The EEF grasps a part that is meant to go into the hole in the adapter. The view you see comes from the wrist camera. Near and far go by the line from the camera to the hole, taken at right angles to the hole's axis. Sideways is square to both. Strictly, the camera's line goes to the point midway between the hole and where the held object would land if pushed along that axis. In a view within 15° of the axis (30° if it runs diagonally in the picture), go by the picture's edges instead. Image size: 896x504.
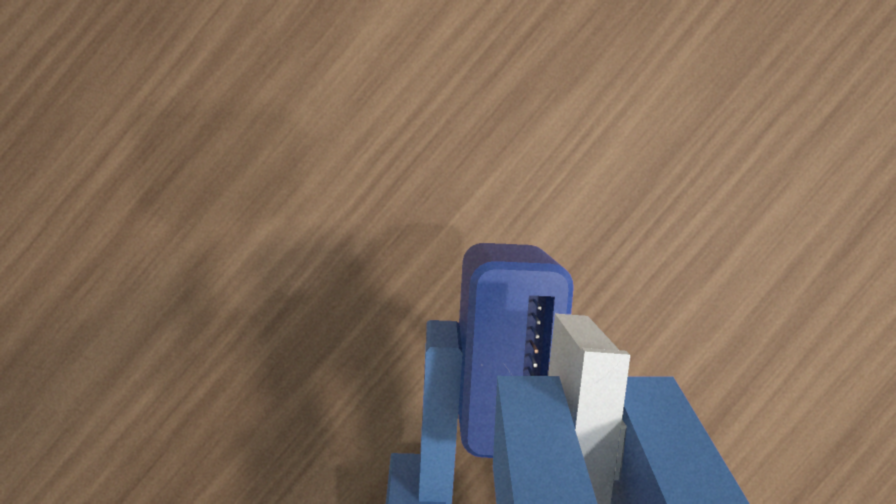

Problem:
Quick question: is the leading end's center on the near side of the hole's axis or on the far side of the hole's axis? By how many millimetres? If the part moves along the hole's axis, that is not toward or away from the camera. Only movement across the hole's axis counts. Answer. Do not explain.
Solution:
7 mm to the near side

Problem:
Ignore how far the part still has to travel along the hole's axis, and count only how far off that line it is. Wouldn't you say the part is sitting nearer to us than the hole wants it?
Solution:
Yes

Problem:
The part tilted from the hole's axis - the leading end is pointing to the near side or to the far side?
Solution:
far side

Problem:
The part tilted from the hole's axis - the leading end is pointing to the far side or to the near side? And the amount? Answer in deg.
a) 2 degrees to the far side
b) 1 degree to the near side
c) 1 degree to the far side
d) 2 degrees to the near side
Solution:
a

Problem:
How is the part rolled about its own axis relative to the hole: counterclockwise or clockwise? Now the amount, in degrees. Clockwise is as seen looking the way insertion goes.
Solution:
2 degrees clockwise

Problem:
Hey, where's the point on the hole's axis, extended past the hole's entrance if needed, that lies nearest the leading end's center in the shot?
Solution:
(573, 418)

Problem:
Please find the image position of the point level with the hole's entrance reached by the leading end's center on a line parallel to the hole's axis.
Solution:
(529, 330)

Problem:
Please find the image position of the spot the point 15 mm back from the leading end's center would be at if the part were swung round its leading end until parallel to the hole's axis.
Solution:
(581, 423)

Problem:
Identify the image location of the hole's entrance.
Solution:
(537, 352)

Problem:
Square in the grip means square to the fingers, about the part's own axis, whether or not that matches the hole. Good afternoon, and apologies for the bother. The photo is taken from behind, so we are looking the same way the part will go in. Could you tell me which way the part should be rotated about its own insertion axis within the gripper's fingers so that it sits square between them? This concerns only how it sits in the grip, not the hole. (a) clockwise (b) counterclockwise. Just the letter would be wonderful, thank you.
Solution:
b

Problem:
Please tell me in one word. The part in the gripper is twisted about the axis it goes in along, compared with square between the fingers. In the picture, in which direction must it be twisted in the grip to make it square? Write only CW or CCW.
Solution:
CCW

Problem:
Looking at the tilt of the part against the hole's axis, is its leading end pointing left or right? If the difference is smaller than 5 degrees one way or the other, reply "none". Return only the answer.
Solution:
none

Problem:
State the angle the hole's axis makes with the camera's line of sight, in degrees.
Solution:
23

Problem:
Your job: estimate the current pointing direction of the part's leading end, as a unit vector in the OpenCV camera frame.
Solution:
[0.00, -0.15, 0.99]

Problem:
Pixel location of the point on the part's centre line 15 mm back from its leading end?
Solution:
(579, 421)

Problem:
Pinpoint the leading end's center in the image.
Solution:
(562, 389)
